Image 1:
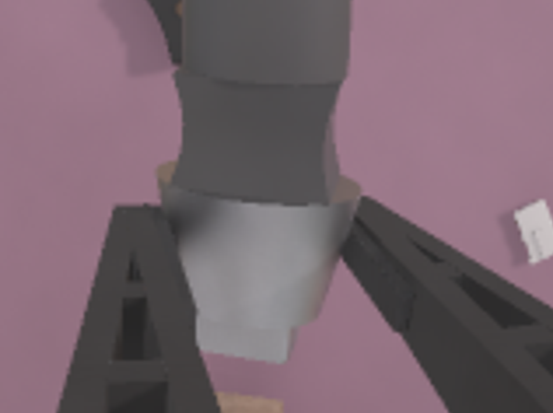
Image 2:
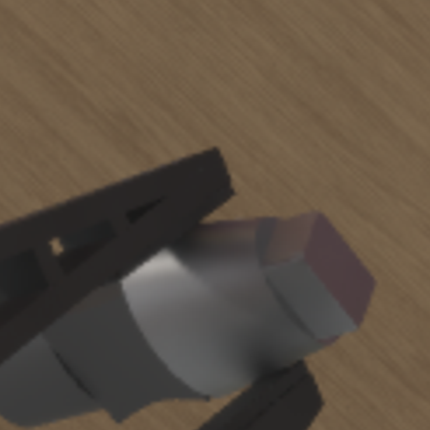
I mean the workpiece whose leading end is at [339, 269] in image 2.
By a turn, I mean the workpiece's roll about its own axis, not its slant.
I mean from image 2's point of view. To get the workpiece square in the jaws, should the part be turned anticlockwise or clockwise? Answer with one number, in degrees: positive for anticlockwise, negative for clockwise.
-25

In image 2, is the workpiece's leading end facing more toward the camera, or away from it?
Toward
